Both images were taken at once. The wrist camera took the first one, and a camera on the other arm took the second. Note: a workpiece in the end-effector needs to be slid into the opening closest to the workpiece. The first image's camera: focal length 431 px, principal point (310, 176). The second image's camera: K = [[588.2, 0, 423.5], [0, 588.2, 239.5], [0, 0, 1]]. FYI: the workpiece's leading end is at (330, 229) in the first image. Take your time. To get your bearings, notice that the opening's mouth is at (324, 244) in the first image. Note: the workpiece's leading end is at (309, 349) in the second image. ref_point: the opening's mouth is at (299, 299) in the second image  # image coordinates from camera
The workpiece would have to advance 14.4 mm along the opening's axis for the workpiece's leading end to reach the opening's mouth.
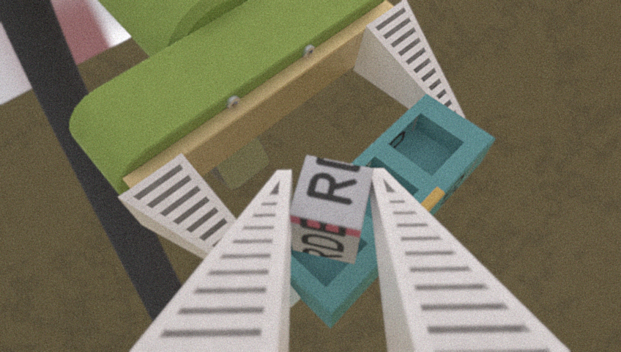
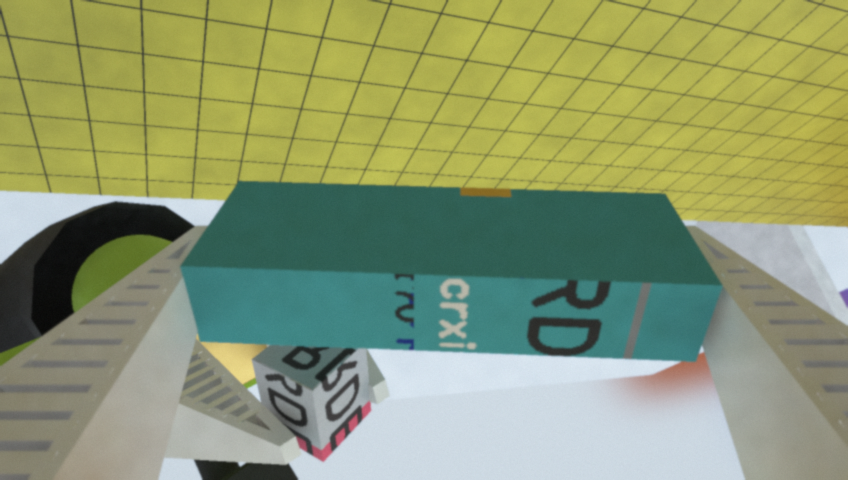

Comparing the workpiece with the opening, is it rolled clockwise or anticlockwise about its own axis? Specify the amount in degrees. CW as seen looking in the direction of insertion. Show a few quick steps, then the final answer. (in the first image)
Across its leading end, its midline runs from (300, 222) to (360, 235)
Matched to the opening, that would run from (308, 210) to (353, 248)
So it's rolled about 30° anticlockwise
Answer: 30° anticlockwise
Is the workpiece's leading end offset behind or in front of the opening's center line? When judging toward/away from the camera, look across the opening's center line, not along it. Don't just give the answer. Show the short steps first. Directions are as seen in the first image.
The first image: leading end at (330, 229), opening at (324, 244)
The second image: leading end at (309, 349), opening at (299, 299)
Let g be the gap along the axis, d the offset away from the first image's camera, and s the offset to the right in the first image
s ≈ 1.4 mm
In the first image it looks 4.0 mm out along the axis: 0.36 g + 0.93 d - 0.01 s = 4.0
In the second image it looks 10.3 mm out along the axis: 0.79 g + 0.52 d - 0.32 s = 10.3
Solving: g = 14.4 mm, d = -1.3 mm
Answer: In front
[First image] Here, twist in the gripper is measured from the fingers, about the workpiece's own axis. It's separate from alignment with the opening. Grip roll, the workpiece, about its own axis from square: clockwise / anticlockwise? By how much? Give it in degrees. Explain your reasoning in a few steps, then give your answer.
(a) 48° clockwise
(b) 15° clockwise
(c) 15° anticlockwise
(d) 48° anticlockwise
Across its leading end, its midline runs from (300, 222) to (360, 235)
Square in the fingers, that would run from (299, 229) to (360, 228)
So it's rolled about 15° clockwise
Answer: b
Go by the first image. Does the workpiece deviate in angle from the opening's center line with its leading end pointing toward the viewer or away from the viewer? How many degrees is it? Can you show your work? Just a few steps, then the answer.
If it were straight, the workpiece would be seen about 23° from end-on
It's seen about 25° from end-on
Its tail end leans 25 - 23 = 2° away from the viewer, so its leading end points toward the viewer
Answer: 2° toward
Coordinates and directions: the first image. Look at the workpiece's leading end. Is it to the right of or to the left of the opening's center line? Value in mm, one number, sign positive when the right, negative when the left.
1.4
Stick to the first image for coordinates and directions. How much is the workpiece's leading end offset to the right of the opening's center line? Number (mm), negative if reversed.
1.4
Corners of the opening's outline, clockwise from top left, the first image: (281, 245), (323, 205), (367, 243), (325, 287)
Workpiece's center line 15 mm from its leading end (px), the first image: (331, 201)
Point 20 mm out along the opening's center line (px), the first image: (325, 215)
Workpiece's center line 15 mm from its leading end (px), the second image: (317, 402)
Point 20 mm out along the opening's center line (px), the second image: (310, 376)
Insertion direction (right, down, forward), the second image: [0.01, -0.84, -0.54]
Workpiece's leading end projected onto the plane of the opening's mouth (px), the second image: (301, 292)
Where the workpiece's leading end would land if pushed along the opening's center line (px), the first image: (329, 248)
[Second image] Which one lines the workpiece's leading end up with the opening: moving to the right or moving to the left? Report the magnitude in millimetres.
0.6 mm left
